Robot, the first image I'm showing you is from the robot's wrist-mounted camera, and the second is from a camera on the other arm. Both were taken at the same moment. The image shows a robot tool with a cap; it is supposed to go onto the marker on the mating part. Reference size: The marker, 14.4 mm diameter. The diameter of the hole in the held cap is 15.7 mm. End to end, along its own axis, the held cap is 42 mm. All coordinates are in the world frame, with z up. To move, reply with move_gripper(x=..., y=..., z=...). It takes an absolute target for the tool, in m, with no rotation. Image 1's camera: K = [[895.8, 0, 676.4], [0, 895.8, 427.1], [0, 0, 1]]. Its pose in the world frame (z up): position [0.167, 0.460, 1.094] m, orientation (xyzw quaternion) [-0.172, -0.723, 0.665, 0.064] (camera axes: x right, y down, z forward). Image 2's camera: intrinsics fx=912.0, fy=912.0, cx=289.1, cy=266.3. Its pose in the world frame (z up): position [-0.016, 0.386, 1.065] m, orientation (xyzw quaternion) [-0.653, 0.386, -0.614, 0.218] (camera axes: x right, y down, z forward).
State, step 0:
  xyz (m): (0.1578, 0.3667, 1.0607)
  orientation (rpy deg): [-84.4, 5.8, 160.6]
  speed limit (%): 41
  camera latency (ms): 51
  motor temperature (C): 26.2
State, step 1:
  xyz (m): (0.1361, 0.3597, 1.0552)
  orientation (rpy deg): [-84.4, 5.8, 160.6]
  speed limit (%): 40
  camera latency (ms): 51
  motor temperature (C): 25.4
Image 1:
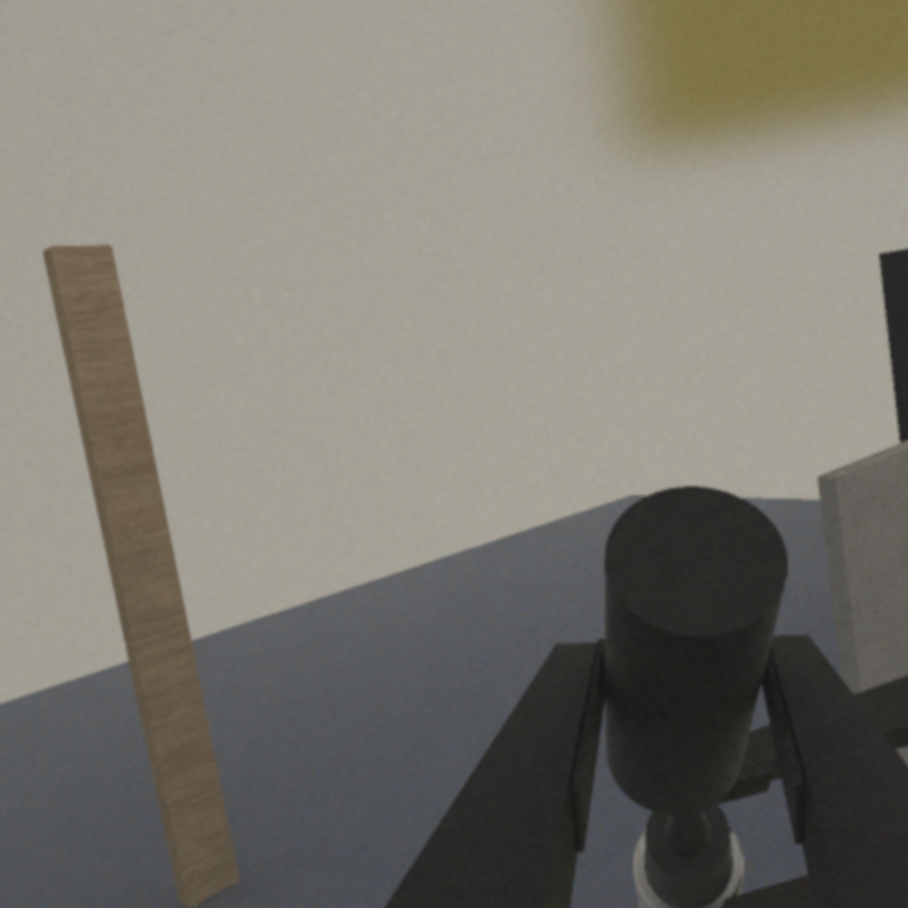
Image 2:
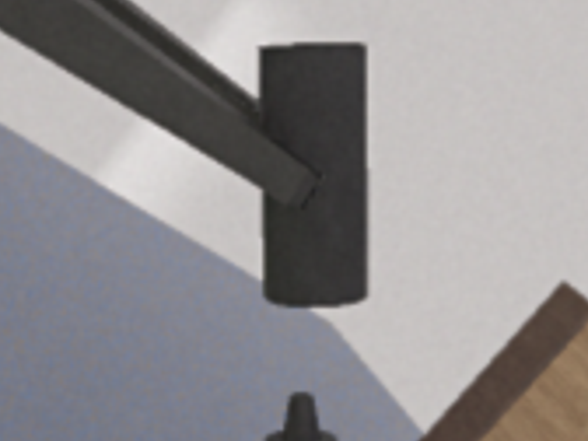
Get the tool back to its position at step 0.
move_gripper(x=0.1578, y=0.3667, z=1.0607)

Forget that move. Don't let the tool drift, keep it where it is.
move_gripper(x=0.1361, y=0.3597, z=1.0552)
